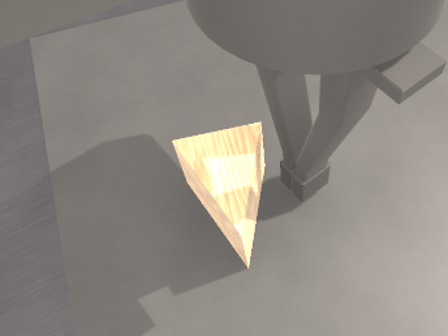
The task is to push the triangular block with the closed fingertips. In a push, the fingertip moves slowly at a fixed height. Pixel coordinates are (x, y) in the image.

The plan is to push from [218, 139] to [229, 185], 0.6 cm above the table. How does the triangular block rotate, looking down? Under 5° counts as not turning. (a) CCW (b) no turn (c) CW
b
